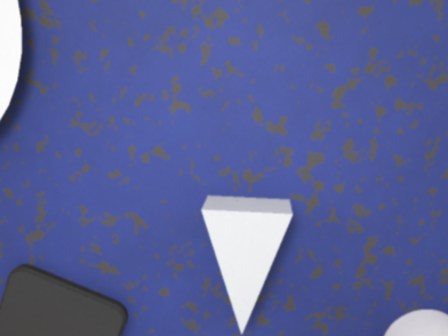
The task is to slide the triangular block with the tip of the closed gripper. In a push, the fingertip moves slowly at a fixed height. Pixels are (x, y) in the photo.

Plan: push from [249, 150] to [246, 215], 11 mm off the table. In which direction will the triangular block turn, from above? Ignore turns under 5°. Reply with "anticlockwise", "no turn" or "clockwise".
no turn
